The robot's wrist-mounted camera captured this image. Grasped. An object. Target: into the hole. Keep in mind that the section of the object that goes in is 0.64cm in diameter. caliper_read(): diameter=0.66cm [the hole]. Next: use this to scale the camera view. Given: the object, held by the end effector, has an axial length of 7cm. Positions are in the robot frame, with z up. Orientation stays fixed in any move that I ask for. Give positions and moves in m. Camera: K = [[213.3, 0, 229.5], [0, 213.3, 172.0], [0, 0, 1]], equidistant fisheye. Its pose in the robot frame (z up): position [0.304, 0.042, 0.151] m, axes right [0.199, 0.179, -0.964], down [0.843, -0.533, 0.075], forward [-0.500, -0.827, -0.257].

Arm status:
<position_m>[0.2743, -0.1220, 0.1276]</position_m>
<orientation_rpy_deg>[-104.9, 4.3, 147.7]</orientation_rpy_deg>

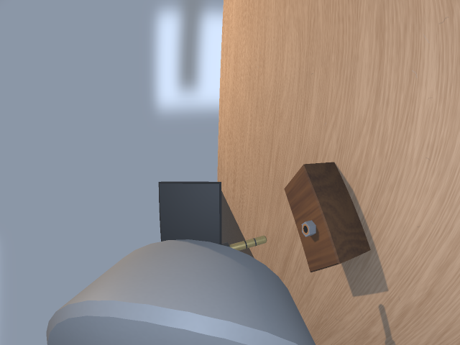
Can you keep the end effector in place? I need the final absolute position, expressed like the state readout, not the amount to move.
[0.2743, -0.1220, 0.1276]
